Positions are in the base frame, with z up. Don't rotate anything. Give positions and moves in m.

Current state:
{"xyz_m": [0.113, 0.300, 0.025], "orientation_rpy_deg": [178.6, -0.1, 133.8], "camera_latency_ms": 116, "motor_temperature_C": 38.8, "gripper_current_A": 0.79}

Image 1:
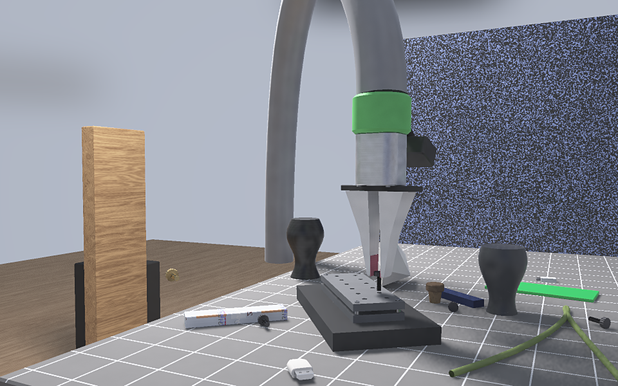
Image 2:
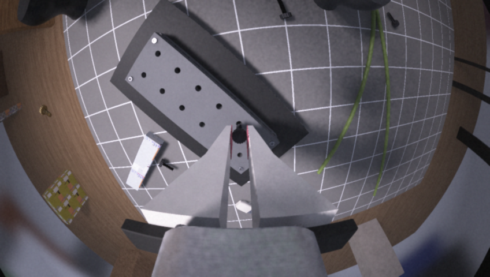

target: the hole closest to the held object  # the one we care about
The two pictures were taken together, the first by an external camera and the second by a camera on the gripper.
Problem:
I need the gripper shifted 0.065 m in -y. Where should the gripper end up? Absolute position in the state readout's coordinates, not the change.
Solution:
[0.113, 0.235, 0.025]
